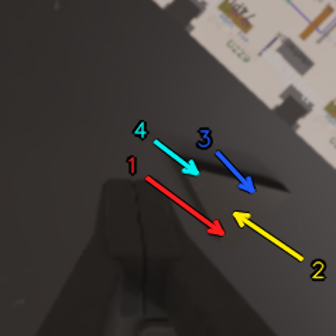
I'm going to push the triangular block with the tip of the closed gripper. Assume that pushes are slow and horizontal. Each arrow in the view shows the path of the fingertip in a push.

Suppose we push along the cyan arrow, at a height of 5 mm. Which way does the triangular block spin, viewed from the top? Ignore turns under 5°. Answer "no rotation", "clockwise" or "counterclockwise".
no rotation

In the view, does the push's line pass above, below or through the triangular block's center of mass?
Through it

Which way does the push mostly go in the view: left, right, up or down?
right

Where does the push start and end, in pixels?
From [156, 142] to [196, 173]
